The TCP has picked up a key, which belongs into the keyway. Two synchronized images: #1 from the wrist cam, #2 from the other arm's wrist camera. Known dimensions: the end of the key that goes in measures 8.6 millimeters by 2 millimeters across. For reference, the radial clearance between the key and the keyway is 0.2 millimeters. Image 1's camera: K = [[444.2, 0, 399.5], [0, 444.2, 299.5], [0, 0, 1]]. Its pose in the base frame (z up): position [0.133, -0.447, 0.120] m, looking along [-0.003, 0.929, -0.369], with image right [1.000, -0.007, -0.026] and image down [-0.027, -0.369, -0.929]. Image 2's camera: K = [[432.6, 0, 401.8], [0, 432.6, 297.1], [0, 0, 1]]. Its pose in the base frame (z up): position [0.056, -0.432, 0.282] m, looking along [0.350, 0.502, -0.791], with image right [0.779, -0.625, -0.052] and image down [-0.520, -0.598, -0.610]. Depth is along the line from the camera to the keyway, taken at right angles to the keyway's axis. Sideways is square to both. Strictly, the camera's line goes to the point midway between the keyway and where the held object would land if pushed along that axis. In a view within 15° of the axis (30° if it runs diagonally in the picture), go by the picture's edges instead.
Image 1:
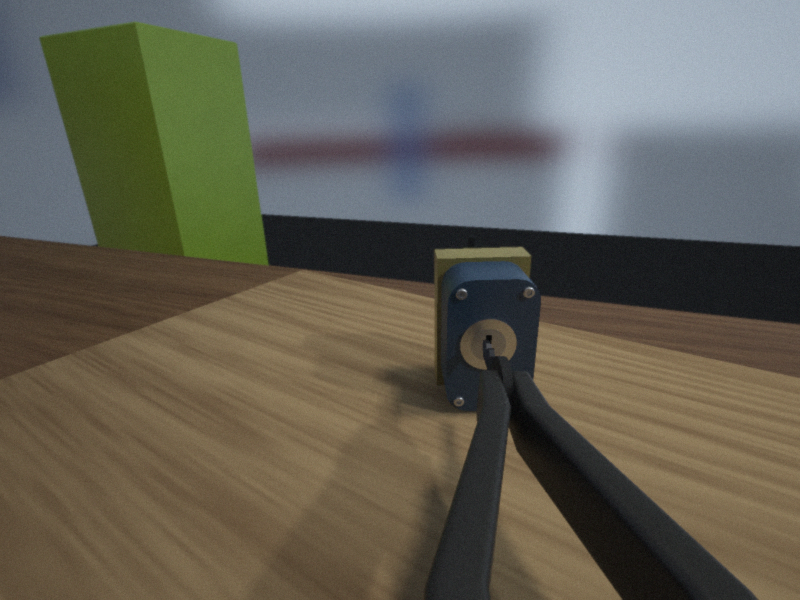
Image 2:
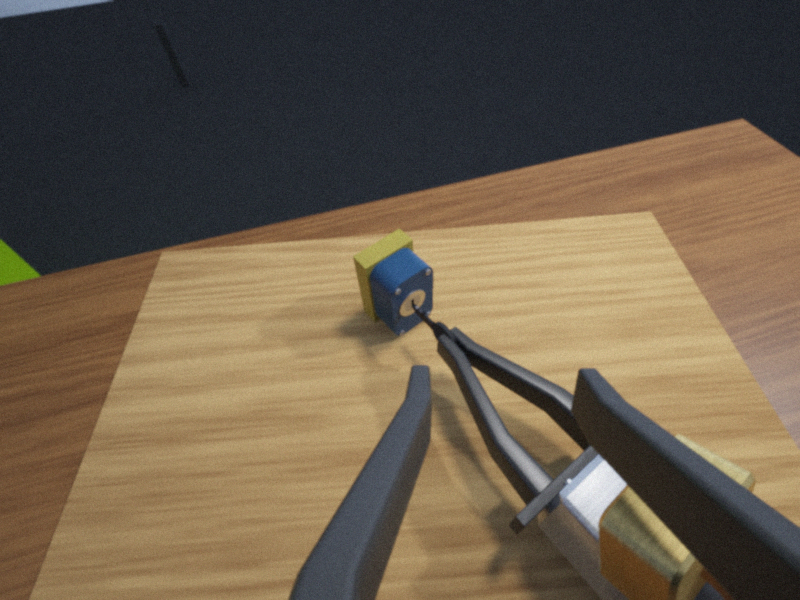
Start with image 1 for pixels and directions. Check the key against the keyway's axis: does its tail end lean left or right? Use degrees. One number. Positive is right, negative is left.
-2
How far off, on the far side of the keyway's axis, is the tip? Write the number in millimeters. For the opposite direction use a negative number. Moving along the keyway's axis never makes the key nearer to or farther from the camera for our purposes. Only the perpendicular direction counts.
-3
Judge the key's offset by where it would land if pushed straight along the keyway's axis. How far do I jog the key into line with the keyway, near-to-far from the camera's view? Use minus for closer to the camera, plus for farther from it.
+3 mm
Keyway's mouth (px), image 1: (488, 345)
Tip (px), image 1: (485, 343)
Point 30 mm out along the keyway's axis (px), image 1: (505, 384)
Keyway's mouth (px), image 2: (412, 303)
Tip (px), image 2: (413, 305)
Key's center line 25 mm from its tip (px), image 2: (436, 328)
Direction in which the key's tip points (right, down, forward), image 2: [-0.60, -0.61, 0.51]
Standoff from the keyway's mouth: 4 mm
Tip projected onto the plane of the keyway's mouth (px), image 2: (410, 302)
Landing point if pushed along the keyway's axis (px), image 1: (483, 339)
